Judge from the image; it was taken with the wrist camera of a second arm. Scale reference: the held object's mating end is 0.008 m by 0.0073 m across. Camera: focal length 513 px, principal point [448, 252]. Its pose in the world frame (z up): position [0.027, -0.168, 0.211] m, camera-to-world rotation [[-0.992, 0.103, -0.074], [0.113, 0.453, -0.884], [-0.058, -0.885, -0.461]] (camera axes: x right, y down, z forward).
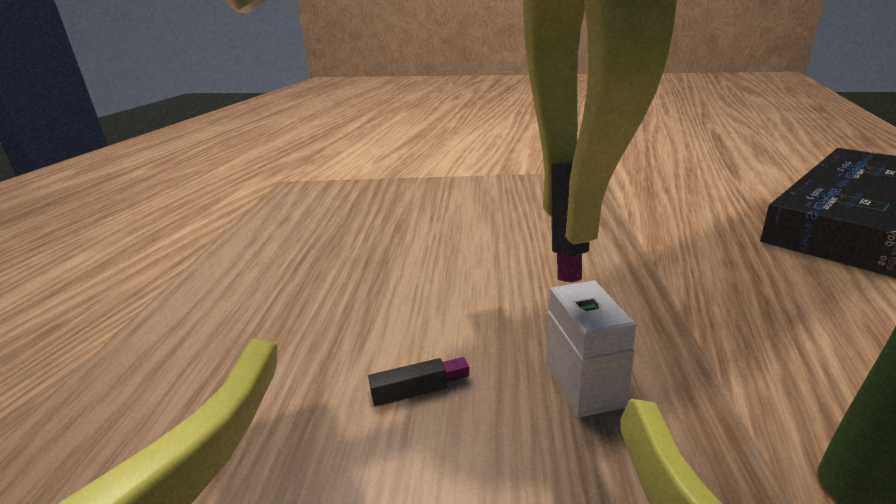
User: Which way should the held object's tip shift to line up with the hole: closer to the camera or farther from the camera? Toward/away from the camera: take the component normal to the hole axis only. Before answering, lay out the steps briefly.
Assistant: Tip at [570, 279], hole at [588, 305]
Gap along the axis ≈ 15.5 mm
Pushed straight in, it lands at [568, 310]
Its miss has a component of 6.8 px closer to the camera
Scale that way ≈ 1.27 px/mm
Offset = 6.8 / 1.27 = 5.4 mm
Answer: farther
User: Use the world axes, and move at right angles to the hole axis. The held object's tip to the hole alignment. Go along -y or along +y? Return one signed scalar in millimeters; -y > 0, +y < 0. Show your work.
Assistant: Move right ≈ 8.2 mm, along [-0.93, 0.36, 0.00]
Move farther from the camera ≈ 5.3 mm, along [-0.36, -0.93, 0.00]
y: 8.2 × 0.36 + 5.3 × -0.93 = -2.0 mm
Answer: +2.0
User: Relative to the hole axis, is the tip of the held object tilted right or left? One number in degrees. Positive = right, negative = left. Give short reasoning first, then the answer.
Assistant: Tip at [570, 279]
30 mm back along its center line: [570, 208]
If it were straight, that would be at [574, 213]
The difference has a component of 4.7 px left
At about 2.58 px/mm, that's 4.7 / 2.58 = 1.8 mm
Its top leans asin(1.8 / 30) = 3° that way, so its tip points right
Answer: +3
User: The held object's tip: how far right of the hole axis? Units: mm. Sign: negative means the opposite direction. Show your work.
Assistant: Tip at [570, 279], hole at [588, 305]
Gap along the axis ≈ 15.5 mm
Pushed straight in, it lands at [568, 310]
Its miss has a component of 19.4 px left
Scale that way ≈ 2.37 px/mm
Offset = 19.4 / 2.37 = 8.2 mm
Answer: -8.2
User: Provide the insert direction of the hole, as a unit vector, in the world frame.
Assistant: [0.00, 0.00, -1.00]
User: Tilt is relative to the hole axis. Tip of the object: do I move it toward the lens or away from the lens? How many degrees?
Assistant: Away from the lens, 12°
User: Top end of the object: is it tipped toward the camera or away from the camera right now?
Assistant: away
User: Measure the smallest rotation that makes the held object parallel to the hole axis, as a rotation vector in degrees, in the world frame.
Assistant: [-13, 1, 0]
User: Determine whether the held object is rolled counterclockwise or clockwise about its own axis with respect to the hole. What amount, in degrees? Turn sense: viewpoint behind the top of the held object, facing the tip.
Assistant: counterclockwise, 25°
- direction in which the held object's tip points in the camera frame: [0.06, 0.97, 0.25]
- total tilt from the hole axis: 13°
